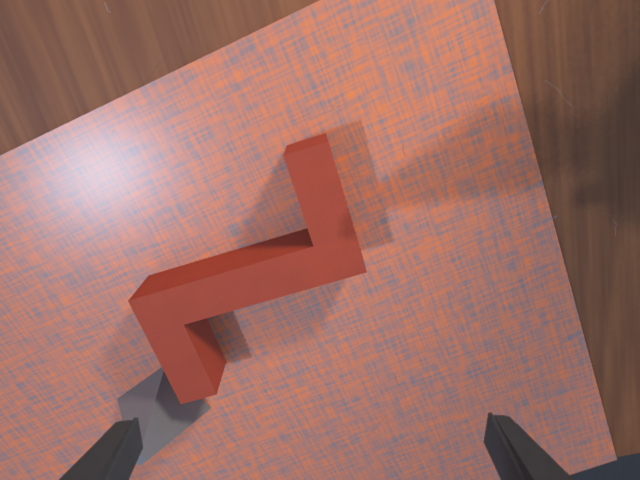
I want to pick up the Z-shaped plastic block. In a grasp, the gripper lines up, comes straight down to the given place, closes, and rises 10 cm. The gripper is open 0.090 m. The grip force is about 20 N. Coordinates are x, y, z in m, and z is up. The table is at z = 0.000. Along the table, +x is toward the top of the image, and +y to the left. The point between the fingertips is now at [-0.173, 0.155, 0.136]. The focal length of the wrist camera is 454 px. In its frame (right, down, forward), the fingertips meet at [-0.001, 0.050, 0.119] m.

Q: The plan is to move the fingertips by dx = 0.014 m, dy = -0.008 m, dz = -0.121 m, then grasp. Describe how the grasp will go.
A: It's held firmly, and lifts cleanly.

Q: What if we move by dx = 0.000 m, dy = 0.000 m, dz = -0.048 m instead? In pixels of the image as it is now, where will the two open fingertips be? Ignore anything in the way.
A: [188, 332] and [437, 330]
